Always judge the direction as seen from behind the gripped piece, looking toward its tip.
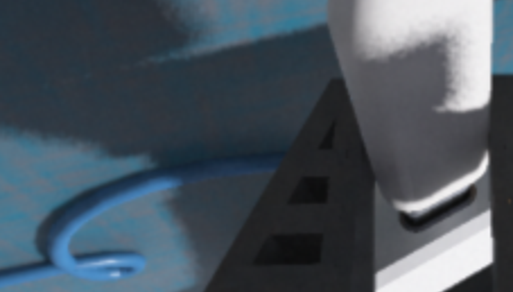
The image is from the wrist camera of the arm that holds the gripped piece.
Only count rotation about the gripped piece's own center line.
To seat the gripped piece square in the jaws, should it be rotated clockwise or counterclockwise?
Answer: Clockwise

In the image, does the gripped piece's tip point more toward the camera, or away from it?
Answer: Away
